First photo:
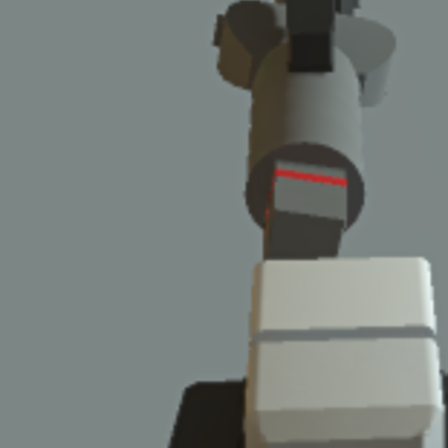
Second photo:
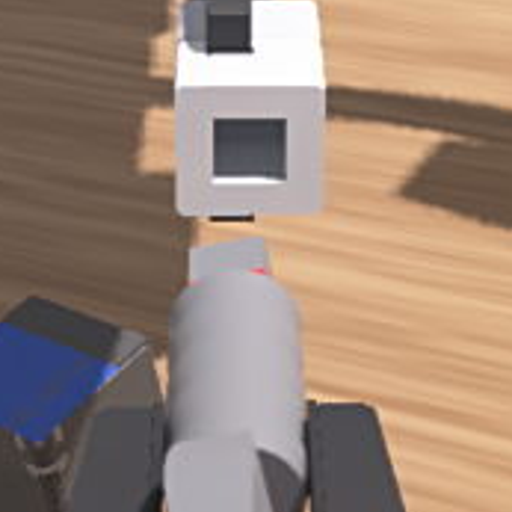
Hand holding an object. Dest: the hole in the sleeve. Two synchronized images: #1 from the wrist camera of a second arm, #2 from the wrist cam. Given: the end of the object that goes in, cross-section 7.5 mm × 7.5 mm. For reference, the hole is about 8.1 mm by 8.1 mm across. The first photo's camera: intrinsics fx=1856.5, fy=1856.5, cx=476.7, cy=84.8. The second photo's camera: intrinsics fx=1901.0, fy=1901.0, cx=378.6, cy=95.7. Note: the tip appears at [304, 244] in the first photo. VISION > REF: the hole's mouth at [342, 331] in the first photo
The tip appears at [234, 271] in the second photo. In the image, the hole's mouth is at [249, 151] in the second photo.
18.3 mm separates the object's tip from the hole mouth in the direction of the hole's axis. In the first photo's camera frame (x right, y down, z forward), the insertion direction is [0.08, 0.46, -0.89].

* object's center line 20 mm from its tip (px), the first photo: [305, 148]
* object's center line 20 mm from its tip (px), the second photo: [235, 388]
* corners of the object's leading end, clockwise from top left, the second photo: [190, 246], [263, 233], [278, 294], [206, 308]
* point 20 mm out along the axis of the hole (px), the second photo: [252, 247]
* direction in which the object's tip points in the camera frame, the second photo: [-0.07, -0.45, 0.89]
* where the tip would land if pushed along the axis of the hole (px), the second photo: [233, 181]
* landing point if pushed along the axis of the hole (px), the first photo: [303, 348]
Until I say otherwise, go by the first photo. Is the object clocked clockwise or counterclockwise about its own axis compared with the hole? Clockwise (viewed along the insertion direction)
counterclockwise
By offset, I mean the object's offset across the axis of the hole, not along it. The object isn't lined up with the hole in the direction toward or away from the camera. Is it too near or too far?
Too far
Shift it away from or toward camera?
Toward
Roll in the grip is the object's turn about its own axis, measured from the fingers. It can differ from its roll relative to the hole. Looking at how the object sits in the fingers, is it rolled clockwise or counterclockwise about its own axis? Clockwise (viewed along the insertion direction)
counterclockwise
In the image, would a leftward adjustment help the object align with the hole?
No
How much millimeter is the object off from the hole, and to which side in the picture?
4 mm to the left
